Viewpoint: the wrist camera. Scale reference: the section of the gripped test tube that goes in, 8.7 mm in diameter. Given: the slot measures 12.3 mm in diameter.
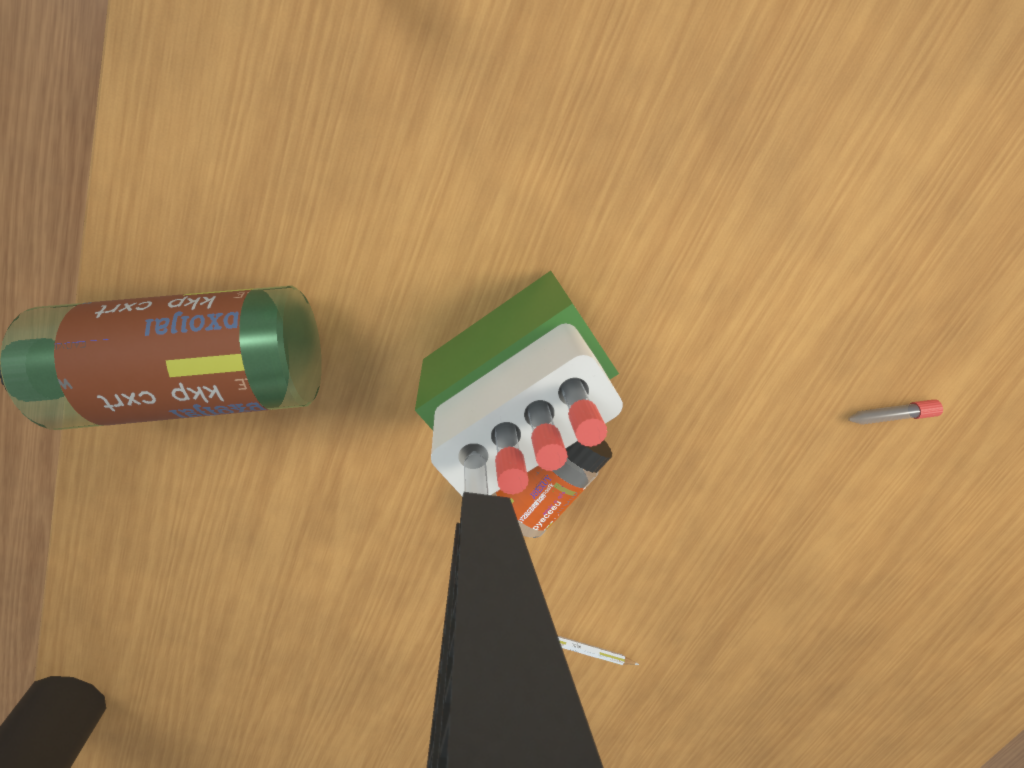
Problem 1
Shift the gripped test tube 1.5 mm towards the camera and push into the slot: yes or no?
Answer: No. That move goes the wrong way. Shift the gripped test tube 1.5 mm away from the camera. Then slide it straight in.
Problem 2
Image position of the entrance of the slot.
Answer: [473, 456]
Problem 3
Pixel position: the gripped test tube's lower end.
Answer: [474, 453]
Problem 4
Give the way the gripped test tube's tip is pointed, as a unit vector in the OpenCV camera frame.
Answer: [-0.09, -0.42, 0.90]
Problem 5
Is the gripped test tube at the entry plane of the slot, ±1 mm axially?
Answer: yes
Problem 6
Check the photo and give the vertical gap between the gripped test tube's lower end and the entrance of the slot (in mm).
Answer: 0.2
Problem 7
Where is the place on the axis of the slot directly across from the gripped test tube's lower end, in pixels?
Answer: [473, 456]
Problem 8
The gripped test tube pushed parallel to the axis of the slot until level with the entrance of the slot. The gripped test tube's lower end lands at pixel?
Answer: [474, 453]
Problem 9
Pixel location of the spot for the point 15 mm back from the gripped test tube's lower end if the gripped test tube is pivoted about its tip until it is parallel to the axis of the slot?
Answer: [475, 474]
